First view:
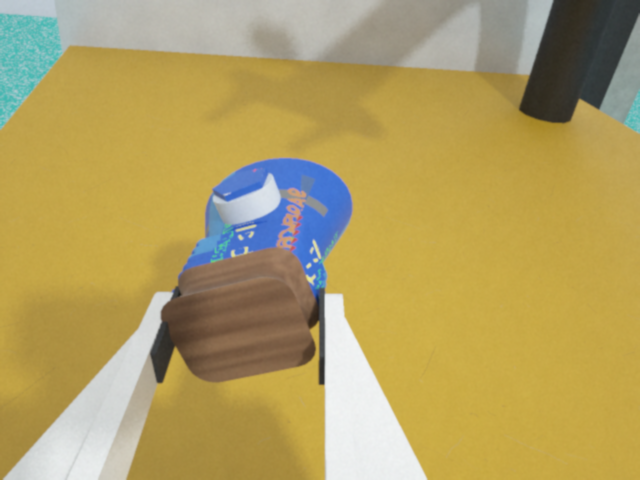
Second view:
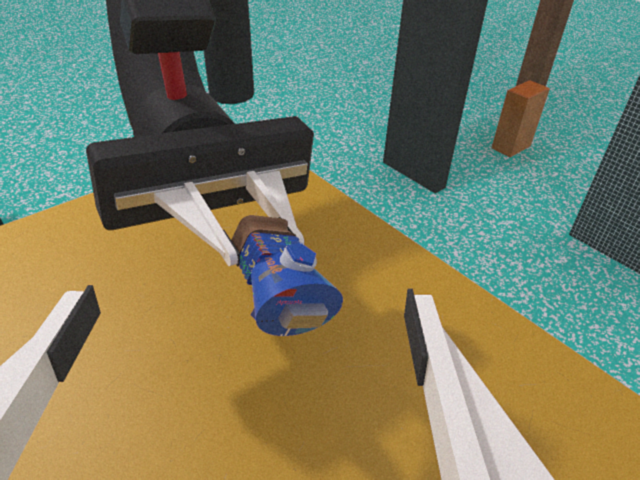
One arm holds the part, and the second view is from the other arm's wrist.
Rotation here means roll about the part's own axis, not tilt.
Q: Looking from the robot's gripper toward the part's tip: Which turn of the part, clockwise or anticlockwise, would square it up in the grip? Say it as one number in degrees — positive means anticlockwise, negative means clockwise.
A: -18.9
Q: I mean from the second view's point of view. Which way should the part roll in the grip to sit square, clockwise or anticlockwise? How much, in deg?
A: anticlockwise, 18.9°
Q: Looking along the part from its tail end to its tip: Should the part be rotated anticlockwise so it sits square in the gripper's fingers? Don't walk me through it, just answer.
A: no
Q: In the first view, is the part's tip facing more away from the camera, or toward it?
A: away
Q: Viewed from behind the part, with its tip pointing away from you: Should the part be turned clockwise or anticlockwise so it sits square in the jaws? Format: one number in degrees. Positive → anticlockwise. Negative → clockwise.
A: -18.9
